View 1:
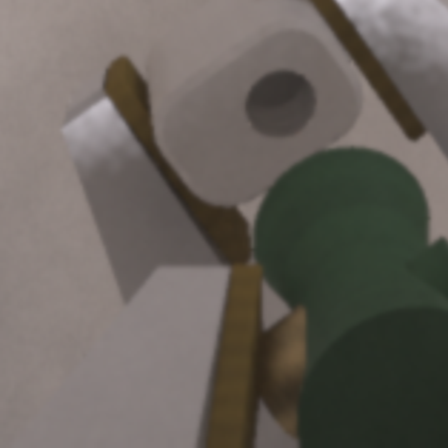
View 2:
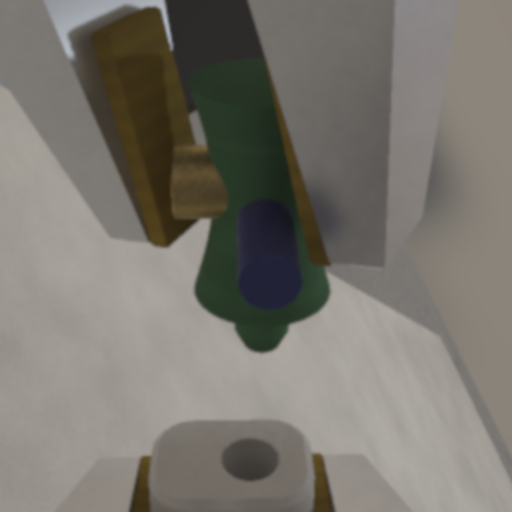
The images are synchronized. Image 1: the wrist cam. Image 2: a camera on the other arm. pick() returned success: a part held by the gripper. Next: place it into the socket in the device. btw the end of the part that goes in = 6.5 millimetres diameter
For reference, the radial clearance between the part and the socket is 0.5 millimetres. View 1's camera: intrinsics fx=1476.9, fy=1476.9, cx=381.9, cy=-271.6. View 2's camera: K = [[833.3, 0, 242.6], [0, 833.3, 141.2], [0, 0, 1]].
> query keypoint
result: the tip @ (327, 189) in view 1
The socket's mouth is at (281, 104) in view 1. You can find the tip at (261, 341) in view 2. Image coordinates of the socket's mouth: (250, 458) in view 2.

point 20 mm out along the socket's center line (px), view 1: (312, 197)
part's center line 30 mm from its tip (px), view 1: (398, 387)
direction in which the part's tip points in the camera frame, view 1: [-0.21, -0.17, 0.96]
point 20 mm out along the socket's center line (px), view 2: (250, 327)
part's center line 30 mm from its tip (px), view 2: (263, 103)
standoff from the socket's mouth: 19 mm
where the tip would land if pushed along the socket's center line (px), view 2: (260, 463)
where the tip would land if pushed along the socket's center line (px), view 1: (296, 104)

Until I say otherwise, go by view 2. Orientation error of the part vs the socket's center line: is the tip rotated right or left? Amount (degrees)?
0.0°
